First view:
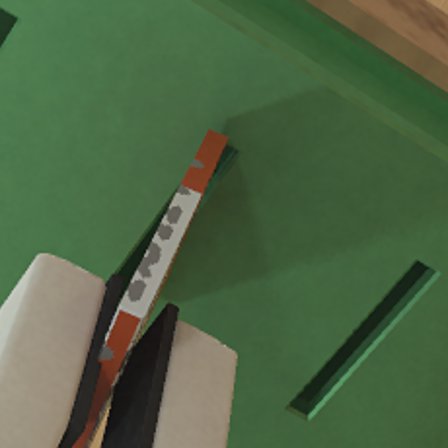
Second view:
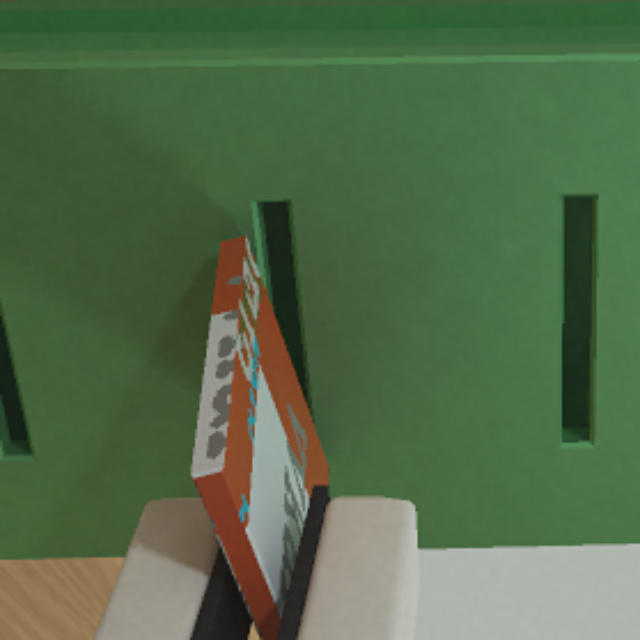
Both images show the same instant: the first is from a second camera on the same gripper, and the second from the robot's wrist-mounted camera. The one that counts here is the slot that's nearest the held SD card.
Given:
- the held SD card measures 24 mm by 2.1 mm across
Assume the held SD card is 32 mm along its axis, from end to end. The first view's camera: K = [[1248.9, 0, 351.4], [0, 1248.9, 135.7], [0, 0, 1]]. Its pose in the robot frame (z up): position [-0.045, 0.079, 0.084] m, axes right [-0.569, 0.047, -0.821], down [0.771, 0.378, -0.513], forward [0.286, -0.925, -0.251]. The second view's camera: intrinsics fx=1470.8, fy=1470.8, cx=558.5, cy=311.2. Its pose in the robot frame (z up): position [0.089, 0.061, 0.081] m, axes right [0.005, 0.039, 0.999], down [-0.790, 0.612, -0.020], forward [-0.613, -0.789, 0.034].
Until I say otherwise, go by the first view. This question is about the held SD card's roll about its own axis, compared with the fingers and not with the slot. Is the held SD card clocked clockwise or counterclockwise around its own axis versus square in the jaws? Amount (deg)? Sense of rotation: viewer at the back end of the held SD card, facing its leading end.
Counterclockwise, 11.5 degrees
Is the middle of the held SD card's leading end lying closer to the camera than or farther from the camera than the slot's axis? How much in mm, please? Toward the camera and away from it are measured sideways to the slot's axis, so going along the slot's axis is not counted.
Closer, 1.6 mm
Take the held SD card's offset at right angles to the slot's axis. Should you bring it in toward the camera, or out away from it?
Out away from it
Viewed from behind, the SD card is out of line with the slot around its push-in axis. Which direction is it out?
Counterclockwise
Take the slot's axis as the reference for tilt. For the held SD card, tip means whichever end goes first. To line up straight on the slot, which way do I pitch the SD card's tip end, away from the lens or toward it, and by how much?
Toward the lens, 1.8°
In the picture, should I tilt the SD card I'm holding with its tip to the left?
Yes
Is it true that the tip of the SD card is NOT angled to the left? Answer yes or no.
yes
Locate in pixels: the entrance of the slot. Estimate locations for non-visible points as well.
[164, 230]
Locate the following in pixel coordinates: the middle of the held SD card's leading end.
[177, 227]
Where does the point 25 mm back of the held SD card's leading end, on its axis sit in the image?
[107, 373]
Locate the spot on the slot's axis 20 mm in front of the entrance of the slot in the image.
[128, 352]
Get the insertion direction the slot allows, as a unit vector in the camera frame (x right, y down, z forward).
[0.03, -0.48, 0.88]
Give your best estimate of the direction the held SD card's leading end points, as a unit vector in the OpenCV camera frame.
[0.11, -0.42, 0.90]
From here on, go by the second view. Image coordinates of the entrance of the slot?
[285, 333]
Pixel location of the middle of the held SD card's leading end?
[277, 359]
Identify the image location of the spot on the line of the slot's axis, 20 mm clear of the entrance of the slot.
[252, 473]
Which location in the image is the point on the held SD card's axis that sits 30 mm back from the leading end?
[266, 593]
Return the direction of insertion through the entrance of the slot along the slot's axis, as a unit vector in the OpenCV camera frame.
[-0.04, -0.50, 0.87]
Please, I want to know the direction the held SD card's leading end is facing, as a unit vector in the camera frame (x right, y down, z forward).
[-0.14, -0.50, 0.86]
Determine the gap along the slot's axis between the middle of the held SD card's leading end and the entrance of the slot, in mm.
1.1 mm
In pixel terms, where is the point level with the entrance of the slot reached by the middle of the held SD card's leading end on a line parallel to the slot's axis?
[279, 352]
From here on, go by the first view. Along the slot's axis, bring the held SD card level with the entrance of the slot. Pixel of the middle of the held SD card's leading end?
[179, 221]
